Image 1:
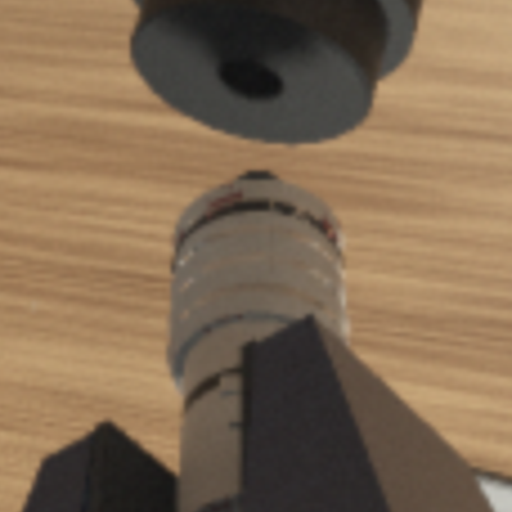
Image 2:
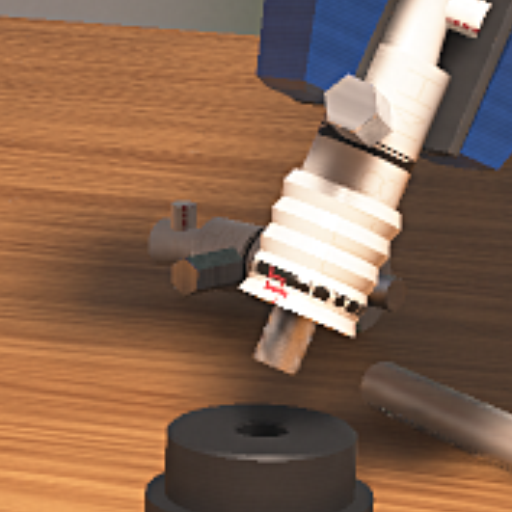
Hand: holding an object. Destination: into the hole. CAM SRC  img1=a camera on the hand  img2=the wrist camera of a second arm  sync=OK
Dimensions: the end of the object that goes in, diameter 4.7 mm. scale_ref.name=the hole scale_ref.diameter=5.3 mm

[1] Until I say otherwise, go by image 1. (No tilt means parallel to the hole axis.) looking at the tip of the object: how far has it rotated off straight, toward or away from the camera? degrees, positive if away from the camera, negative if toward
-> +24°

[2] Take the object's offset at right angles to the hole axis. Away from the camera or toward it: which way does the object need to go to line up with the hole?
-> toward

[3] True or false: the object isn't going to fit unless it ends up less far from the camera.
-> True

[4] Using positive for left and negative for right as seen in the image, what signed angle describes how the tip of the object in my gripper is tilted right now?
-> 10°

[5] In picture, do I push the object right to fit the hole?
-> No

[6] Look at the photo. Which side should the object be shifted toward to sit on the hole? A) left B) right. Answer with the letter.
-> A

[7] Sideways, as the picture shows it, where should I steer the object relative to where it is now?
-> Further left
